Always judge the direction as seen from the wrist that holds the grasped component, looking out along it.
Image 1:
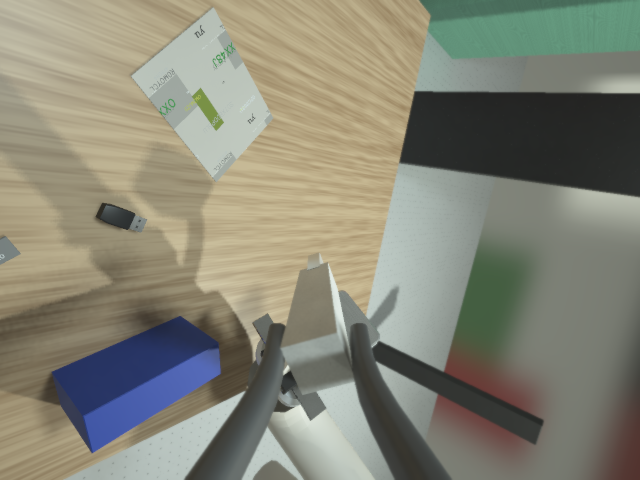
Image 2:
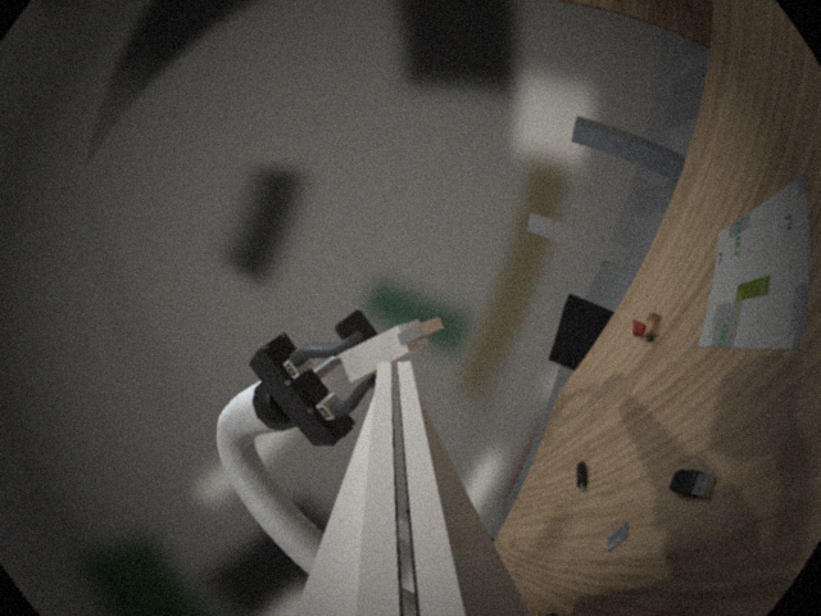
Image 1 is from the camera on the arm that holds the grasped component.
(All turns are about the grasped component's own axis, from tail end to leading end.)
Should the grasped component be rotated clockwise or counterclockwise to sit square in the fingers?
clockwise
